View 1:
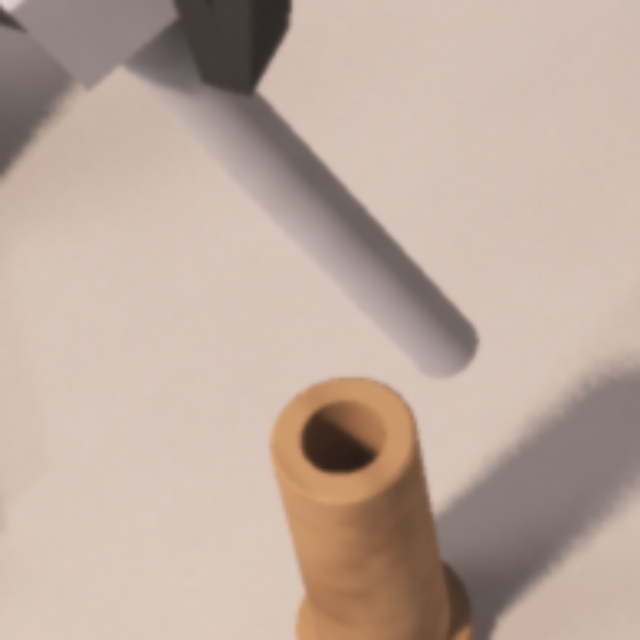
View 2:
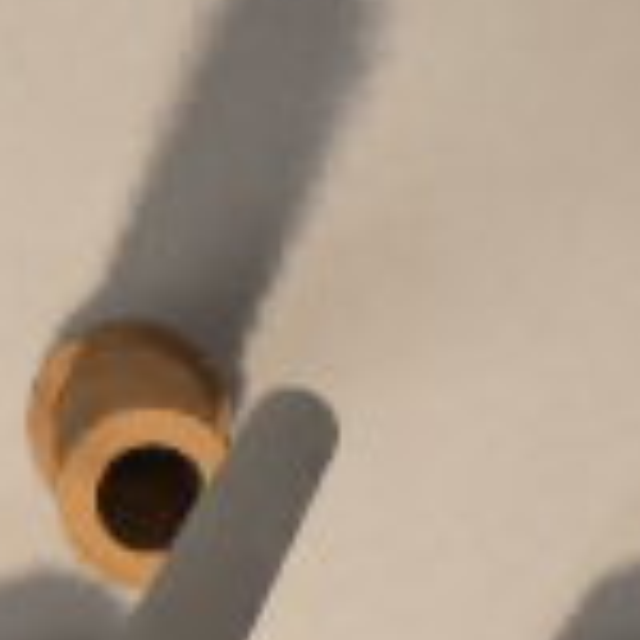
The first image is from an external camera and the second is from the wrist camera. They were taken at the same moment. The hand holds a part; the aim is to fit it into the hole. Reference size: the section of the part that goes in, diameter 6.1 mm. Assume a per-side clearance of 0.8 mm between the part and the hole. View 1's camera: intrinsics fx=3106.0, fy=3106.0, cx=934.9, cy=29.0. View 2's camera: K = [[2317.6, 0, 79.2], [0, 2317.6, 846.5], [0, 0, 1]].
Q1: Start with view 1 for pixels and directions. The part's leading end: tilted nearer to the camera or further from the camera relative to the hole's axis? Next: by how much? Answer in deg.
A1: 1 degree further
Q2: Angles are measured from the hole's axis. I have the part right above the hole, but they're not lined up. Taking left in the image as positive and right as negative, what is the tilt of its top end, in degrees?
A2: 19°
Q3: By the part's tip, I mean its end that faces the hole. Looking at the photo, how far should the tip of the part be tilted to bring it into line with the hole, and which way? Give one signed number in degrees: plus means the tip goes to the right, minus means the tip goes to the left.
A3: -19°
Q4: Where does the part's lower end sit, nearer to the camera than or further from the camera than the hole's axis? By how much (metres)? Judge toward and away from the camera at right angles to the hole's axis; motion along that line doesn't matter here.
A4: 0.0005 m further
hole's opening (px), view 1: (343, 437)
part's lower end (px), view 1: (446, 347)
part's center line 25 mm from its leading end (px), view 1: (322, 217)
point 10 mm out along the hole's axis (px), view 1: (330, 379)
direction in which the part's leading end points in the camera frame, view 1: [0.28, 0.51, 0.81]
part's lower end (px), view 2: (291, 432)
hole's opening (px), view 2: (151, 499)
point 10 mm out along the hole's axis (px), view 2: (159, 525)
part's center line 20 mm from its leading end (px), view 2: (232, 546)
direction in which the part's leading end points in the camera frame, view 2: [0.25, -0.48, 0.84]
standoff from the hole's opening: 0.0105 m
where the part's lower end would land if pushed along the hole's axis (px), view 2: (275, 410)
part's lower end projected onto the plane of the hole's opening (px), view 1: (456, 409)
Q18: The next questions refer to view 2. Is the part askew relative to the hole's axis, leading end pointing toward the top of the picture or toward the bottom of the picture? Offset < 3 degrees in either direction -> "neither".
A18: up
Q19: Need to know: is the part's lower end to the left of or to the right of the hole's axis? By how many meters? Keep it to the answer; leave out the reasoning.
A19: 0.0084 m right
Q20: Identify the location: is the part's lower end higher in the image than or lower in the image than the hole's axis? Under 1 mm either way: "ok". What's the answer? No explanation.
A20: higher
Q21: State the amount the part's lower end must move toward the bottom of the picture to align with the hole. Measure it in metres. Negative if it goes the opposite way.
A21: 0.0061
